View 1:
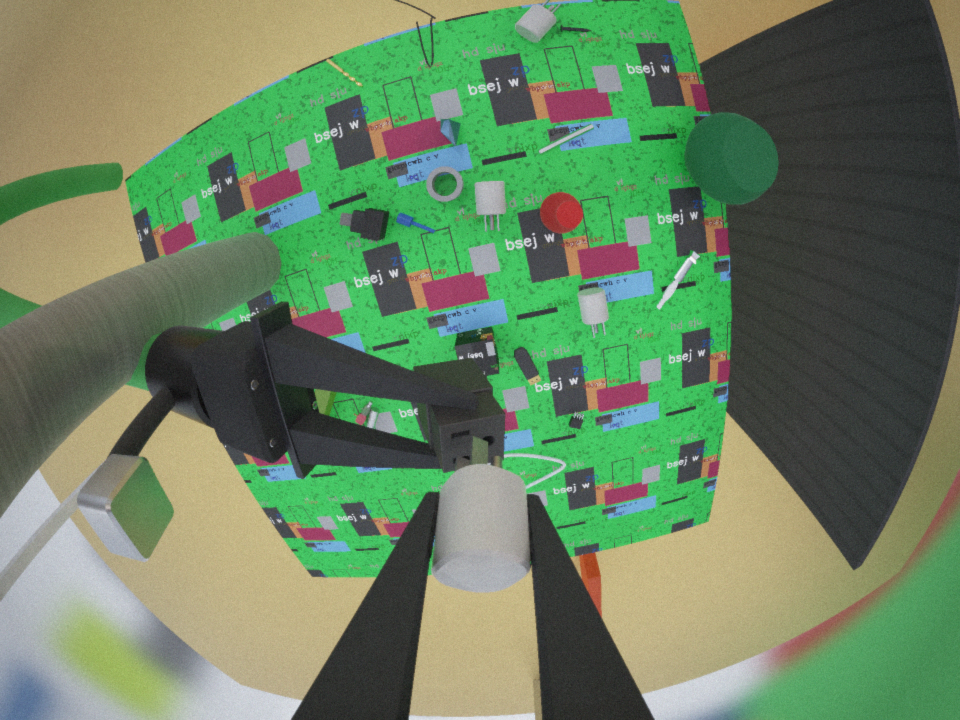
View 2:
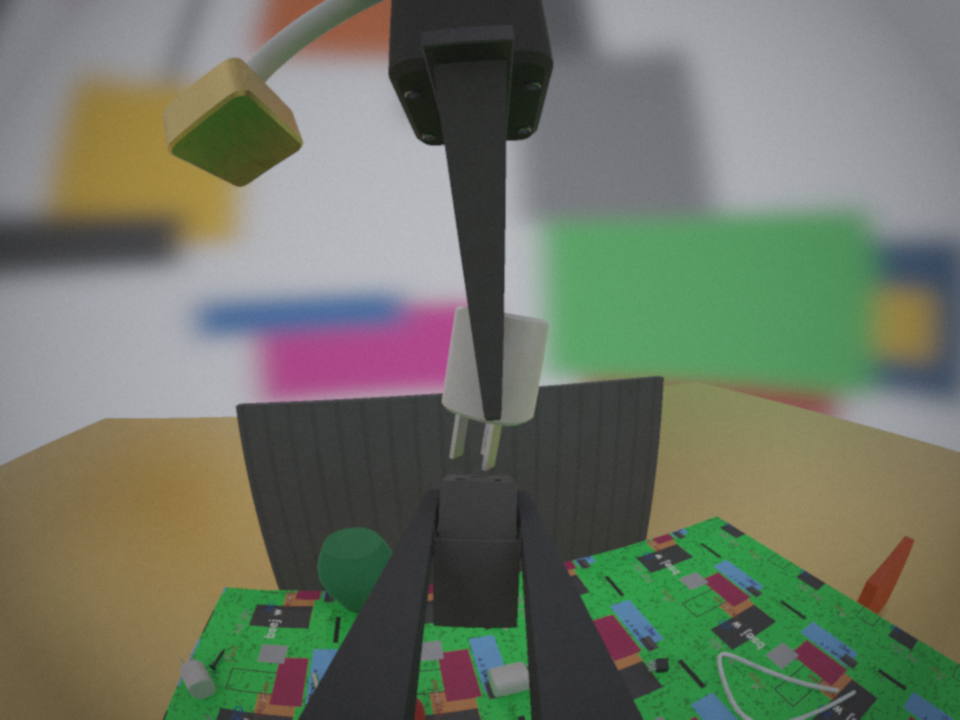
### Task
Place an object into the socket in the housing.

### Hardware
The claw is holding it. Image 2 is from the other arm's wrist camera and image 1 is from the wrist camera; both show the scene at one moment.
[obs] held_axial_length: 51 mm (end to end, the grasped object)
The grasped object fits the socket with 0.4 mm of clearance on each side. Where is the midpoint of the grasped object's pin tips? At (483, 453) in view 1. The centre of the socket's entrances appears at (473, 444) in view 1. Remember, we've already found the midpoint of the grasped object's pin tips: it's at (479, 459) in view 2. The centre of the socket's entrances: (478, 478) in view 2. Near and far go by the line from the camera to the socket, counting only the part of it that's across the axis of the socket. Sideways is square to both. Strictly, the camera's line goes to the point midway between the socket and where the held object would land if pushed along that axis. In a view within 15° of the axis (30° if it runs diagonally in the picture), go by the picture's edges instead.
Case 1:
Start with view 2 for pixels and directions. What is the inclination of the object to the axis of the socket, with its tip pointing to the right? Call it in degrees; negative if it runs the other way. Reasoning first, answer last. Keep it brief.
Tip at (479, 459)
10 mm back along its center line: (483, 432)
If it were straight, that would be at (479, 430)
The difference has a component of 3.9 px to the right
At about 2.88 px/mm, that's 3.9 / 2.88 = 1.4 mm
Its back end leans asin(1.4 / 10) = 8° that way, so its tip points to the left
Final answer: -8
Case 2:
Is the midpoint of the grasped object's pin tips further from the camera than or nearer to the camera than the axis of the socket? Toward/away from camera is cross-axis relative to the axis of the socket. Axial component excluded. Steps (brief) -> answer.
View 2: tip at (479, 459), socket at (478, 478)
View 1: tip at (483, 453), socket at (473, 444)
Let g be the gap along the axis, d the offset away from view 2's camera, and s the offset to the right in view 2
s ≈ 0.0 mm
In view 2 it looks 6.7 mm out along the axis: 1.0 g + 0.08 d = 6.7
In view 1 it looks 1.6 mm across the axis (right is positive): 0.94 d - 0.34 s = 1.6
Solving: g = 6.6 mm, d = 1.7 mm
Final answer: further
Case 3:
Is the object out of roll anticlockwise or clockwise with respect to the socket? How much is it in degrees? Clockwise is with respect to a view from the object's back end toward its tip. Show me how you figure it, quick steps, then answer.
Across its tip, its midline runs from (462, 452) to (496, 465)
Matched to the socket, that would run from (459, 455) to (499, 462)
So it's rolled about 28° clockwise
Final answer: 28 deg clockwise
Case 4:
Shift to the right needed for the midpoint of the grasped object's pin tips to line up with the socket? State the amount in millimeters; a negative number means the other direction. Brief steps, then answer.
Tip at (479, 459), socket at (478, 478)
Gap along the axis ≈ 6.6 mm
Pushed straight in, it lands at (478, 477)
Its miss has a component of 0.0 px to the right
Scale that way ≈ 2.89 px/mm
Offset = 0.0 / 2.89 = 0.0 mm
Final answer: 0.0
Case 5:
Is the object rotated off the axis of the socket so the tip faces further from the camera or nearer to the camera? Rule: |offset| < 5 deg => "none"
further
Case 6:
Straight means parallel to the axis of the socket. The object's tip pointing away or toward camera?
away
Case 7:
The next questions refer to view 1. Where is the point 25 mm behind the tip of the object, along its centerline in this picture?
(481, 507)
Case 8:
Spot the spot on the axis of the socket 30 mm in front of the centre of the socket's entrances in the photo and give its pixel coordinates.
(500, 496)
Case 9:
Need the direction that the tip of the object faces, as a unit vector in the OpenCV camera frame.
[0.03, -0.56, 0.83]
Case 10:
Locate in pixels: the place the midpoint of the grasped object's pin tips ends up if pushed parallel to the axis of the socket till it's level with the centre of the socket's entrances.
(478, 443)
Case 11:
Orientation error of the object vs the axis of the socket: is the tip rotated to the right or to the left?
right
